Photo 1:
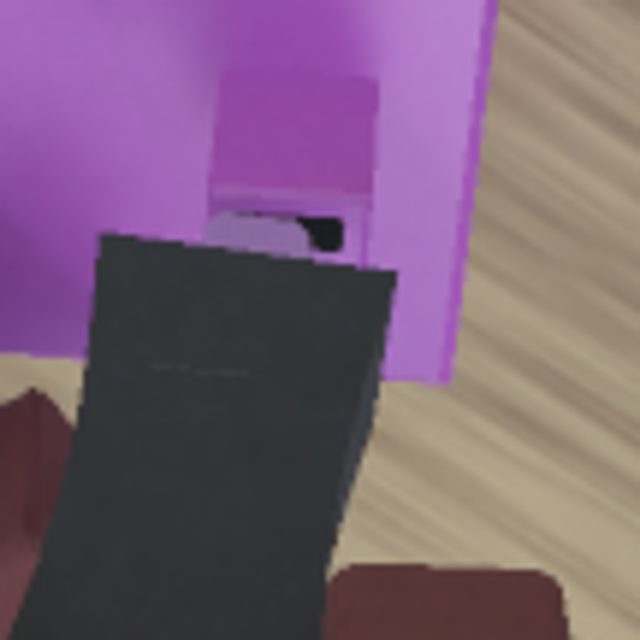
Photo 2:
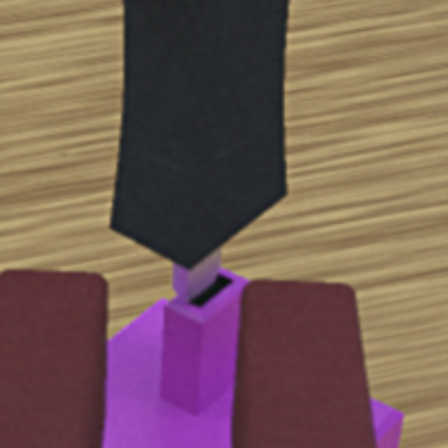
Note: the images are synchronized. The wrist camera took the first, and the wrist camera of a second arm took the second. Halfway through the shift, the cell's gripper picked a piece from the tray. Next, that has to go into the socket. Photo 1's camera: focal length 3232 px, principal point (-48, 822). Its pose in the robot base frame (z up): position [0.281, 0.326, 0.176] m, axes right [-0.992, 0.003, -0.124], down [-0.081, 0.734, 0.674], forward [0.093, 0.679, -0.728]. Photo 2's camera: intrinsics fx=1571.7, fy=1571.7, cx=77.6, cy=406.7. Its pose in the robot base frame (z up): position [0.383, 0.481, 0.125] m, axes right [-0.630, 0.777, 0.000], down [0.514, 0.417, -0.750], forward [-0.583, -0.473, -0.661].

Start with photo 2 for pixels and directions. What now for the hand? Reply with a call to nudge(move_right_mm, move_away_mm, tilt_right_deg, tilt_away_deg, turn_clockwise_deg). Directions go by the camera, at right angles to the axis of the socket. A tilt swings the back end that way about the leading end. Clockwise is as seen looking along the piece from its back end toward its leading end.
nudge(1.3, 0.8, 1, 3, -3)
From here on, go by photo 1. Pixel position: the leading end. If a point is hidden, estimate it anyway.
(259, 227)
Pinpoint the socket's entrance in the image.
(286, 231)
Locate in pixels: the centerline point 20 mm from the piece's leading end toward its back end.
(210, 463)
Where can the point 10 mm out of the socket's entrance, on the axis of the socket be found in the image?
(276, 342)
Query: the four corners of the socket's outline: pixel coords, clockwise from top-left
(230, 211), (345, 218), (342, 252), (228, 245)
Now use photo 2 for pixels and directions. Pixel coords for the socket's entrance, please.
(209, 290)
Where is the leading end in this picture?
(195, 289)
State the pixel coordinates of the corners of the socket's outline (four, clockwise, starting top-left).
(182, 300), (218, 272), (235, 280), (200, 309)
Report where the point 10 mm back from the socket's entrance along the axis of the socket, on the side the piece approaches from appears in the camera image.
(215, 203)
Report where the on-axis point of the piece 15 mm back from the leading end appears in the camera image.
(201, 159)
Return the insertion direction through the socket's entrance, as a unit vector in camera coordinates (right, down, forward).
[0.00, 0.75, 0.66]
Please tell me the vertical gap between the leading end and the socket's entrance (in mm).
0.7 mm
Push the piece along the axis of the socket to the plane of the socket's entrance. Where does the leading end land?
(195, 295)
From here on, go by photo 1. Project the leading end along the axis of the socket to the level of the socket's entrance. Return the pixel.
(259, 219)
